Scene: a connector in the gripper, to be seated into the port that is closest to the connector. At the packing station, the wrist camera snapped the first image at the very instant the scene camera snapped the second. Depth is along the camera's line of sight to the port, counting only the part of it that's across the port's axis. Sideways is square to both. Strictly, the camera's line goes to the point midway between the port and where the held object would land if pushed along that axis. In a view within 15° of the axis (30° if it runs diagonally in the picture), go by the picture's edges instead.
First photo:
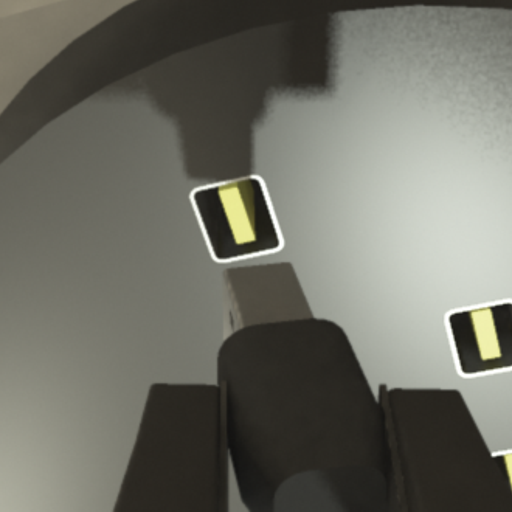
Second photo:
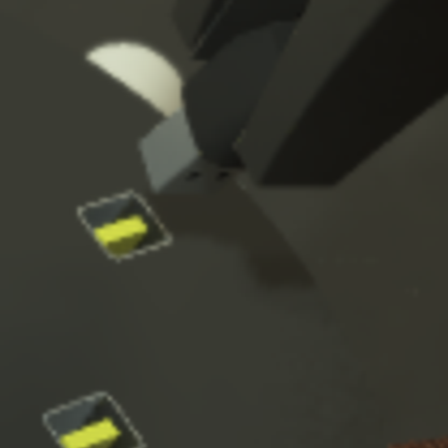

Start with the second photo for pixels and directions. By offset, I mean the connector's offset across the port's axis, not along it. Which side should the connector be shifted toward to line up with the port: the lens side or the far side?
the far side
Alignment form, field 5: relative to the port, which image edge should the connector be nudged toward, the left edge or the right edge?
Left edge
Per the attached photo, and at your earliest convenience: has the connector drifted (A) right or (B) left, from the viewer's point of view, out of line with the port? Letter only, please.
A
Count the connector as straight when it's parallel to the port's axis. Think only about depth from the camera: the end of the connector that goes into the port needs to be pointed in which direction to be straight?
Toward the camera
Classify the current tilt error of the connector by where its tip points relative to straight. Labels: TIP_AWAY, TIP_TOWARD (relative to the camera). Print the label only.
TIP_AWAY
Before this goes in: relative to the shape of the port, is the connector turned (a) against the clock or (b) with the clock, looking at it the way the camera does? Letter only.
b
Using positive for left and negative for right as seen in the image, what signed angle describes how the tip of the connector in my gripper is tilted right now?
10°
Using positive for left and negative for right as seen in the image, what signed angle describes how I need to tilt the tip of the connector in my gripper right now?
-10°
